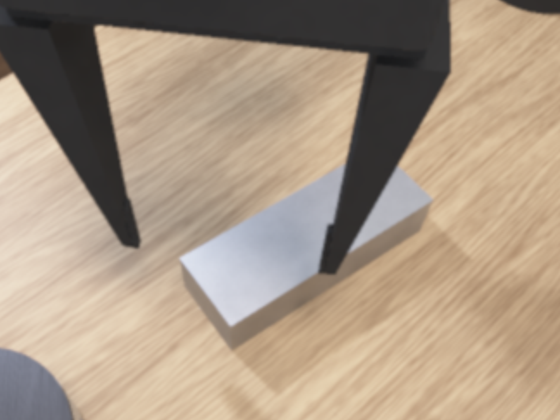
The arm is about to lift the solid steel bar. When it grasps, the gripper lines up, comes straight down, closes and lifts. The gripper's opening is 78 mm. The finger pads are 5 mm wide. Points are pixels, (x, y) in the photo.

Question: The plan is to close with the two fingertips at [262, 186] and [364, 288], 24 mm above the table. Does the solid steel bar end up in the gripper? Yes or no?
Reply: Yes
